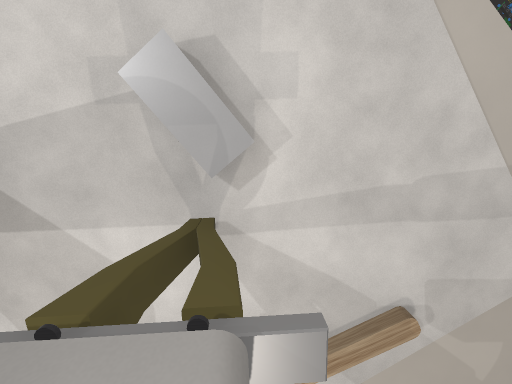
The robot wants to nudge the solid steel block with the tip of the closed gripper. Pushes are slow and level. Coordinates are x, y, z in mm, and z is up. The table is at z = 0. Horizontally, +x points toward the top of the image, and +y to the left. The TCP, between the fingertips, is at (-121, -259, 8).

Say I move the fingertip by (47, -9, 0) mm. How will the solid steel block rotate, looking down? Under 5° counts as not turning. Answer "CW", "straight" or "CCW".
CCW

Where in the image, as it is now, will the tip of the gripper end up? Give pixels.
(214, 155)

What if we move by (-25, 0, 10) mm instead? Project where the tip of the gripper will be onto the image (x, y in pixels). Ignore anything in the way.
(202, 274)

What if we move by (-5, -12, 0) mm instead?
(222, 237)

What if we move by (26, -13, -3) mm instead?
(223, 188)
